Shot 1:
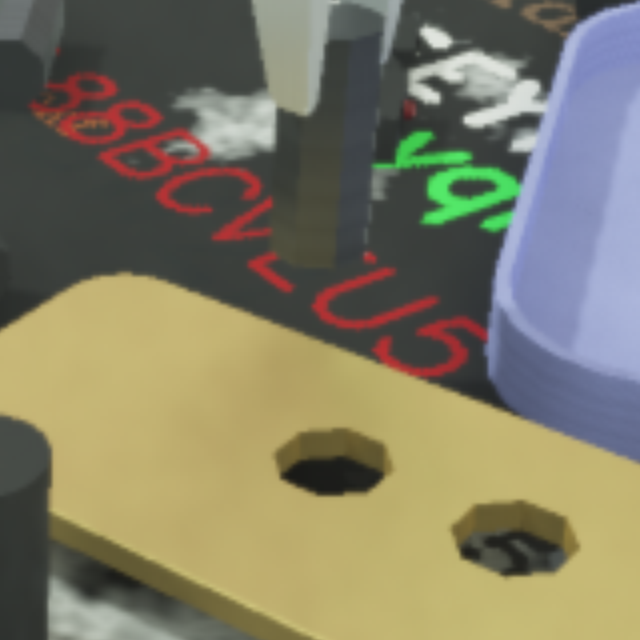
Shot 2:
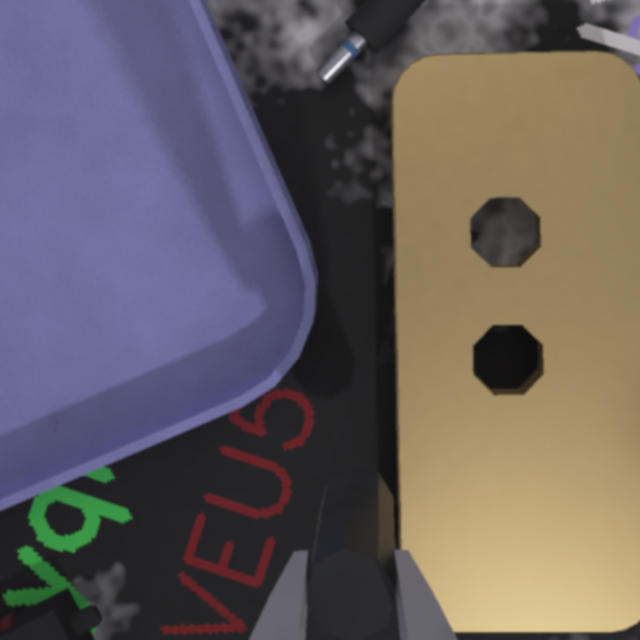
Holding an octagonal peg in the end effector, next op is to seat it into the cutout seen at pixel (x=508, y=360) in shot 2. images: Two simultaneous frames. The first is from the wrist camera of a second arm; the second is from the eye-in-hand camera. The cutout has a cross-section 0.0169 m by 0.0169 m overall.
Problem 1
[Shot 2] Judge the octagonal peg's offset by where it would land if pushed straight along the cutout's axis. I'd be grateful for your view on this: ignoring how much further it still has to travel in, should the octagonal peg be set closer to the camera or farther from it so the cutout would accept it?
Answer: closer
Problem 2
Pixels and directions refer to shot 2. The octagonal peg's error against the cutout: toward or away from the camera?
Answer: Away
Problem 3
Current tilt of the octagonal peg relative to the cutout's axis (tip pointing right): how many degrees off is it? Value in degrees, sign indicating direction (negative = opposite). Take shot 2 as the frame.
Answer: 2.2
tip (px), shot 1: (318,245)
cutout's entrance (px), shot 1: (333,461)
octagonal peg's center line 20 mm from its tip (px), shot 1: (326,126)
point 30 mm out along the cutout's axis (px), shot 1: (343,278)
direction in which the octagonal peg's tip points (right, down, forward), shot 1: [0.00, 0.75, 0.67]
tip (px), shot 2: (356,501)
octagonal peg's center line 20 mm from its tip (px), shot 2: (353,547)
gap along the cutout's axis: 10 mm
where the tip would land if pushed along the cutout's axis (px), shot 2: (356,482)
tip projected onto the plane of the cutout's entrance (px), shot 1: (316,299)
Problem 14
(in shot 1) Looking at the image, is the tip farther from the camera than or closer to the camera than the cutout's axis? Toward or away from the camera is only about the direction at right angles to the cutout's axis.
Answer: farther
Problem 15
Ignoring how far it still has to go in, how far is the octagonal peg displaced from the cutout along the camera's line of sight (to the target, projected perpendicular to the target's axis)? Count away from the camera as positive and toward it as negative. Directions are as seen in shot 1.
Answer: +47 mm
